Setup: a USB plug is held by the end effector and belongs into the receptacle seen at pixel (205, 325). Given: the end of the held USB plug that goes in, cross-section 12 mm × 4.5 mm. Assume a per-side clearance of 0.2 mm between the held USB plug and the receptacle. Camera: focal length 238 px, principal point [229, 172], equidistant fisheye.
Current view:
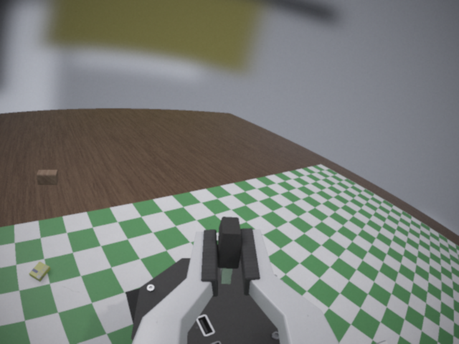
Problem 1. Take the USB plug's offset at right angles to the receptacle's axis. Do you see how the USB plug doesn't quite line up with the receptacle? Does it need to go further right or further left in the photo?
It needs to go further left.
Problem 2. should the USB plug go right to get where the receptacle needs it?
no
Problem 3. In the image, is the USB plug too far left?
No
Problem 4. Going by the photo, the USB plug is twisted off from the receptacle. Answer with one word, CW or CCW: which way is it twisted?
CW
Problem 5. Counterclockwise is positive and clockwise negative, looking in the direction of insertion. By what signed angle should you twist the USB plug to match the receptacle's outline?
+25°
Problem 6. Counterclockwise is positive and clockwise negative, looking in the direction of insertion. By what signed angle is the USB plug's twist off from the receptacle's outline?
-25°
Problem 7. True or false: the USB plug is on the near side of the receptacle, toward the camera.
False
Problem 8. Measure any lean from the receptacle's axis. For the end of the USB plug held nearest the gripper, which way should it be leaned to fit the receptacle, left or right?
left
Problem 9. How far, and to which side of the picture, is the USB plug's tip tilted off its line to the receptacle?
5° to the left
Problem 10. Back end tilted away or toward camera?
away
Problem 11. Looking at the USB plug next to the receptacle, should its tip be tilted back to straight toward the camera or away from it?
Its tip should be tilted back away from the camera.
